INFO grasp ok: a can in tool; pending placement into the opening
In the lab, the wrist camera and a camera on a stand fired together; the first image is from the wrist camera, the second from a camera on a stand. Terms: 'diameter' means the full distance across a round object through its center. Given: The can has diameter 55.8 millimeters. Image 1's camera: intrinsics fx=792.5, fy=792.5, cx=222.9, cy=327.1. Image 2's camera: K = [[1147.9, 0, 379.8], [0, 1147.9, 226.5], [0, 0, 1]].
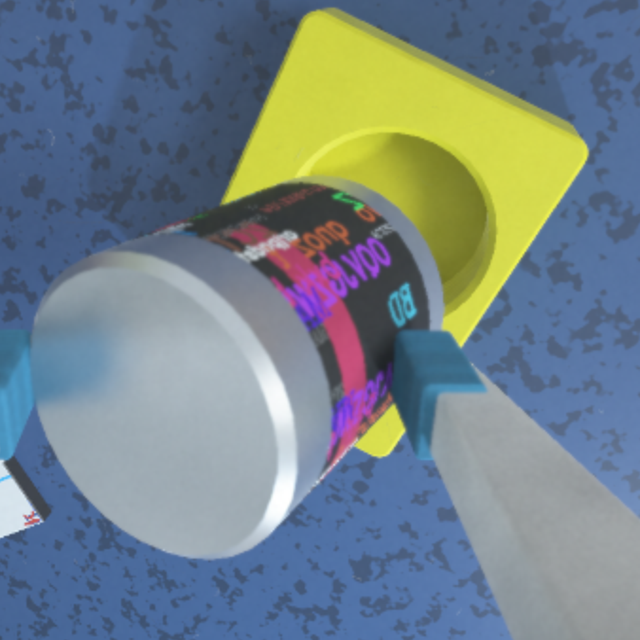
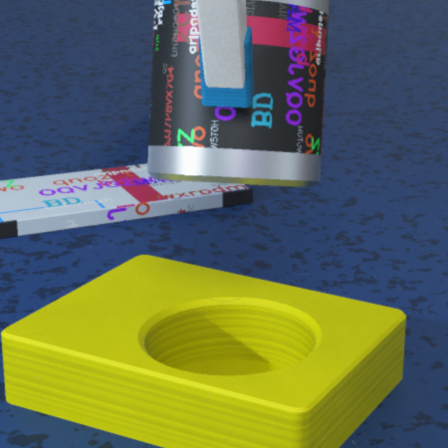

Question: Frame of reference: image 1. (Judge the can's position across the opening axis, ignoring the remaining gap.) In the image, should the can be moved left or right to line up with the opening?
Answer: Right
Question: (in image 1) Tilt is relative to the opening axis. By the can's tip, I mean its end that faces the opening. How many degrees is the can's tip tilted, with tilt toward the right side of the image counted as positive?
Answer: 17°
